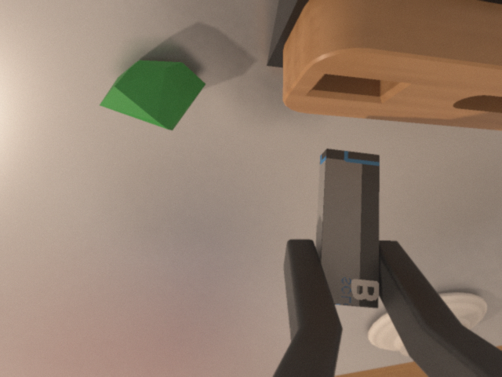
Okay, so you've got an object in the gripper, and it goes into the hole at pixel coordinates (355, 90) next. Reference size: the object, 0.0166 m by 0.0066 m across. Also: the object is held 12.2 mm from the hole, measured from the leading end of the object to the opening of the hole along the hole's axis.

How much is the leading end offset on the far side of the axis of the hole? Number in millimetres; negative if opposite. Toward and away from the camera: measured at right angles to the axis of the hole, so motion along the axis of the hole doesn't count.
20.3
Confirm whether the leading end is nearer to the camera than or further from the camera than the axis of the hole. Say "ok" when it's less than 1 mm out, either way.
Further
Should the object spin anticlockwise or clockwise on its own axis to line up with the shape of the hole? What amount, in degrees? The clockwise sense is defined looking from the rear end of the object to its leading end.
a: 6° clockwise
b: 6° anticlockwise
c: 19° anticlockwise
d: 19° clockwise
a
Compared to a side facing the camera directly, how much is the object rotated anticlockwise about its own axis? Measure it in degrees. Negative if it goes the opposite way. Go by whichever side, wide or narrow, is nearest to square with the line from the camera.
-20
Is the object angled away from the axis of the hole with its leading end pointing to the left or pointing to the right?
Right
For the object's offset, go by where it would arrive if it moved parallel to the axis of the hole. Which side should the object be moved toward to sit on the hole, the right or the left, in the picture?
right
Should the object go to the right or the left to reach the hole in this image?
The right
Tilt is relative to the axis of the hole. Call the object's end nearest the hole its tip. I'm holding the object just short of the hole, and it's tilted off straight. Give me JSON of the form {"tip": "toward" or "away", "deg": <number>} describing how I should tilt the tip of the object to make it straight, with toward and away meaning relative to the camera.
{"tip": "toward", "deg": 6}
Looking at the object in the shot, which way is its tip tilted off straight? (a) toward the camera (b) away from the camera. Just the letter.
b
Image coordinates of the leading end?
(349,154)
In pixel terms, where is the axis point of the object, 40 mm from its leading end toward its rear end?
(345,286)
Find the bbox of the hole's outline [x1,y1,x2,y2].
[311, 76, 403, 101]
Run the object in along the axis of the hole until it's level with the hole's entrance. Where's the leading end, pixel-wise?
(348,117)
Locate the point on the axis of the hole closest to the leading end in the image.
(357,135)
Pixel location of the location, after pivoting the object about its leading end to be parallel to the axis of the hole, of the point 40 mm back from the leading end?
(352,286)
